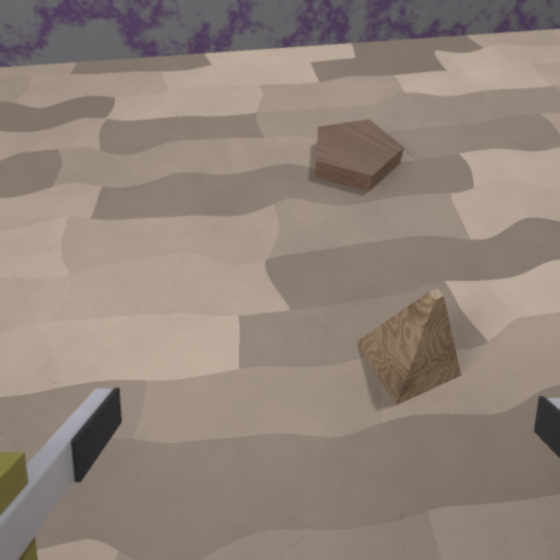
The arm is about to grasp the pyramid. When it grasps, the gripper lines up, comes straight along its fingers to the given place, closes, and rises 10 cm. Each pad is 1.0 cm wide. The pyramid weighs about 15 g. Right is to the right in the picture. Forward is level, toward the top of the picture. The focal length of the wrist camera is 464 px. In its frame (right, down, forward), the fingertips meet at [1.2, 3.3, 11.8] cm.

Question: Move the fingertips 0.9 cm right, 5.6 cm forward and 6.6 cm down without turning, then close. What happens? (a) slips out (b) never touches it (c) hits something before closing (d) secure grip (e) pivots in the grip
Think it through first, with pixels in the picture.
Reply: Open fingertips: [209, 341] and [448, 346]
Their height above the table: 1.8 cm
Way in: a finger hits the pyramid at [454, 344].
Answer: c

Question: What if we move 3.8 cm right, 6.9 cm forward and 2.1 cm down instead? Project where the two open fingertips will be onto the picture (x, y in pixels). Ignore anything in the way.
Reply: [272, 252] and [550, 256]

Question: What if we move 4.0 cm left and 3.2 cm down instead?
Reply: [20, 445] and [359, 453]

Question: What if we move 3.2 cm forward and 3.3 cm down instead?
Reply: [166, 353] and [463, 359]
